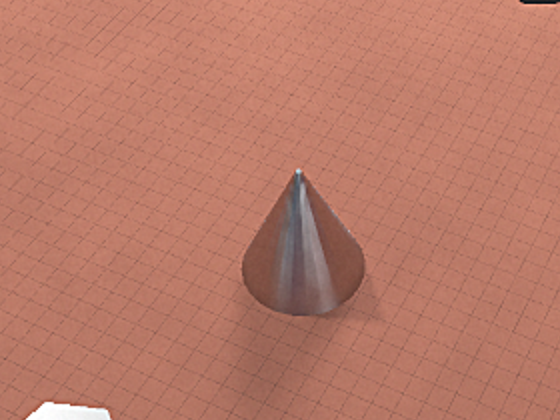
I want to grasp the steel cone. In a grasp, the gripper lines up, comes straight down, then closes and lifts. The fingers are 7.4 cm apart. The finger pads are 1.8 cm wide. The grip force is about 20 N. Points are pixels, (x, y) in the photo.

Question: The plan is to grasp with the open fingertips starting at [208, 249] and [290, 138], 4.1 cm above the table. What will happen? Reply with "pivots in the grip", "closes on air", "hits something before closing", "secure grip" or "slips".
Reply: closes on air
